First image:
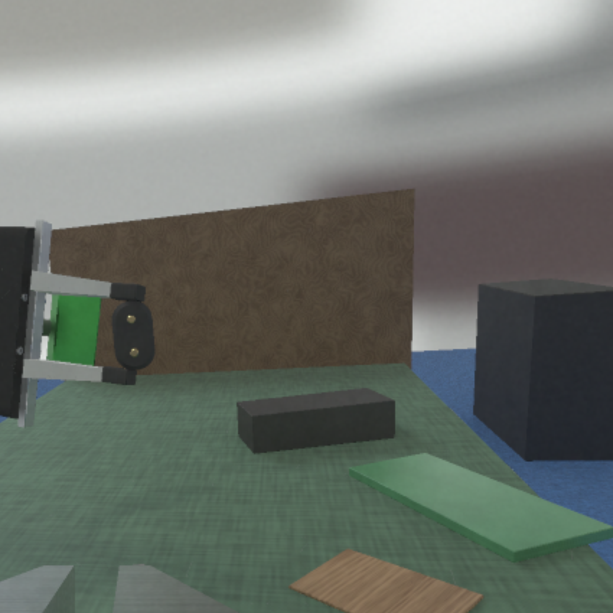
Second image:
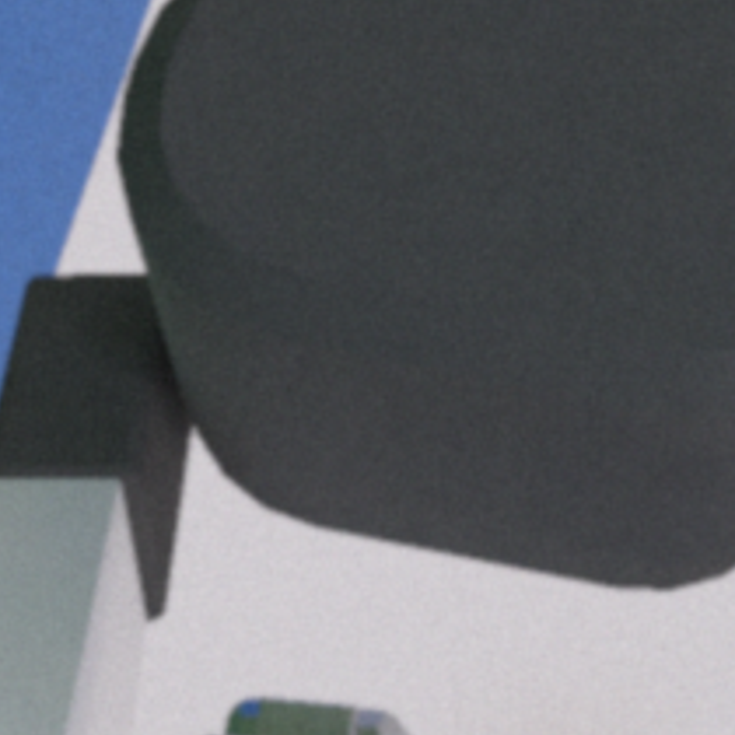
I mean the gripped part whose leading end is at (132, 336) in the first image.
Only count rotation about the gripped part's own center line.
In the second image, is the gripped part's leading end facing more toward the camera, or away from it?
away

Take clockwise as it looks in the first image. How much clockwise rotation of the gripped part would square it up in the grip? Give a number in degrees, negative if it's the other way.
11

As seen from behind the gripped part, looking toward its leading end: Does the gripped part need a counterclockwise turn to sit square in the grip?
yes
